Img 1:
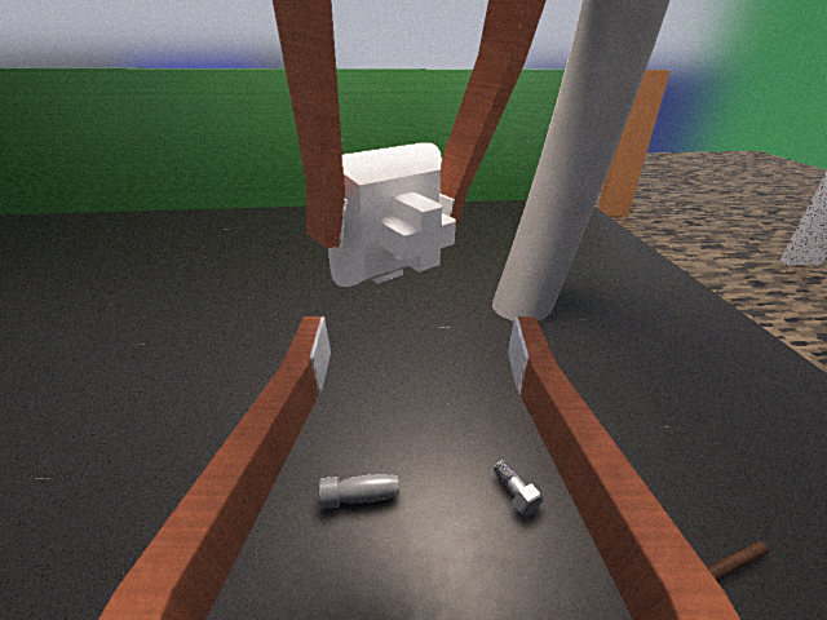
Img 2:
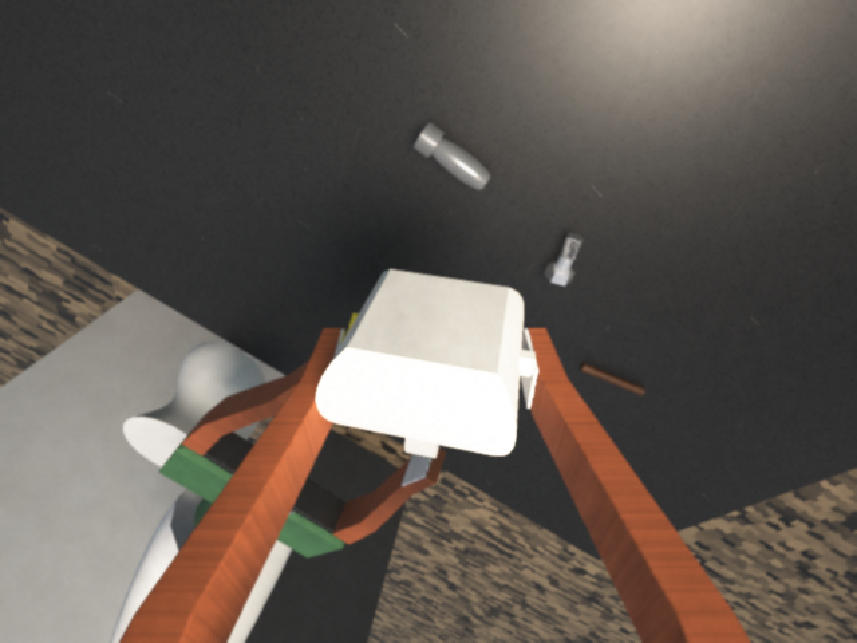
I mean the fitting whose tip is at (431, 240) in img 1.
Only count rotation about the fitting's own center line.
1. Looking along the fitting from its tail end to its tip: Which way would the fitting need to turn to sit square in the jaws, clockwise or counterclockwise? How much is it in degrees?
12° counterclockwise
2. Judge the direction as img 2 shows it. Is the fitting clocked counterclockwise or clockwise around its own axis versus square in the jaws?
clockwise
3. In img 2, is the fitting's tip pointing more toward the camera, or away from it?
away
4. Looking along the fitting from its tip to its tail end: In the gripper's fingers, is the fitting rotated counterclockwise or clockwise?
counterclockwise
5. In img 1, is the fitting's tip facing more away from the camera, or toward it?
toward
